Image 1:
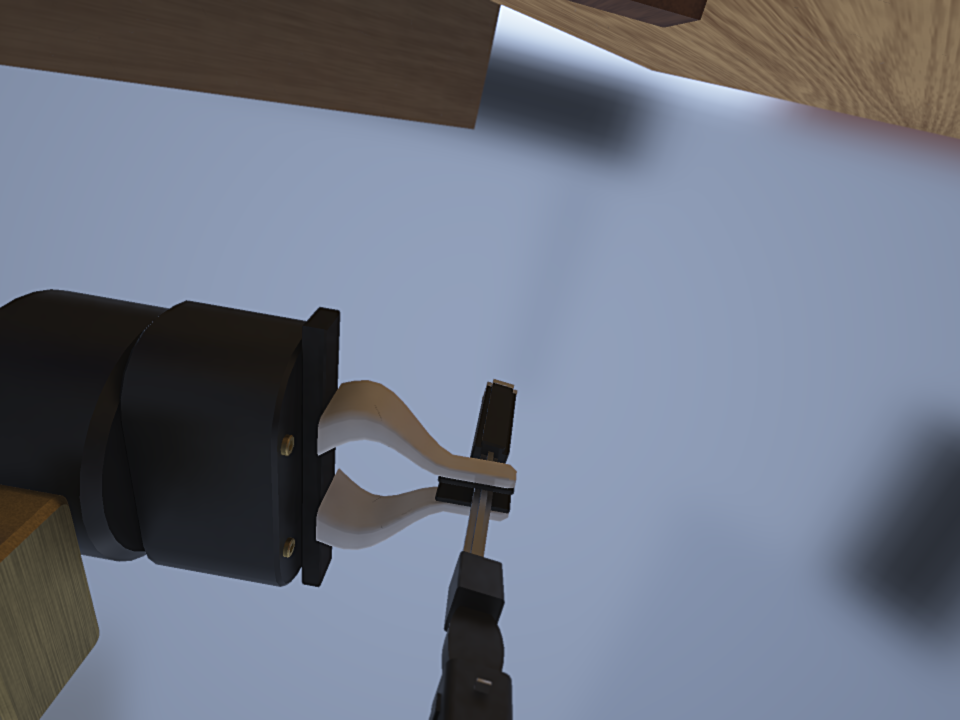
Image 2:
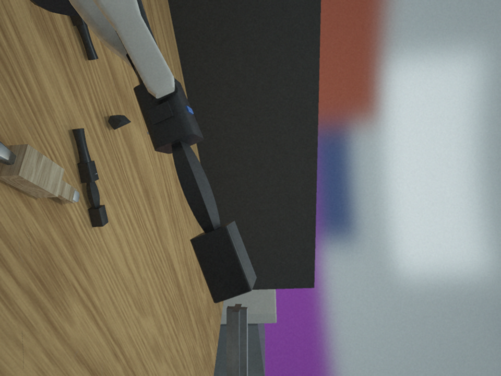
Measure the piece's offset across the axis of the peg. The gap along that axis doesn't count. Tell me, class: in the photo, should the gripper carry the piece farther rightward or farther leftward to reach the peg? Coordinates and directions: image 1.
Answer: It should carry it farther leftward.

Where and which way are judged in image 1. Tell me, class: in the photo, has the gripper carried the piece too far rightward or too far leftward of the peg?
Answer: It has carried it too far rightward.

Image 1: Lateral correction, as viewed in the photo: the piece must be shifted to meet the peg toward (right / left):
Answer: Left

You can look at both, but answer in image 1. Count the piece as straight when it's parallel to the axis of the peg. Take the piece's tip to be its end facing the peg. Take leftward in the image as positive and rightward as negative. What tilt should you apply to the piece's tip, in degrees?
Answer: -3°

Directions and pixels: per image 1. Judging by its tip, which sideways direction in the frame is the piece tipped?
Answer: Left

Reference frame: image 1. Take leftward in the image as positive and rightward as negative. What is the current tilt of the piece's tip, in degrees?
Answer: 3°

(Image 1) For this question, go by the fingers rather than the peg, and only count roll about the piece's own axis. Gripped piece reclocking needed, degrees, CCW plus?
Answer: +19°

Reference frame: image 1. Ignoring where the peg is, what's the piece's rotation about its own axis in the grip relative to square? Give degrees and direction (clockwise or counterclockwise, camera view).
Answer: 19° clockwise

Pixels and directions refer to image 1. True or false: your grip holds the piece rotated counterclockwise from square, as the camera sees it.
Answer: False

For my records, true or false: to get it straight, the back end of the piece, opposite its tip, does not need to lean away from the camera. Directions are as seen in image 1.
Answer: False
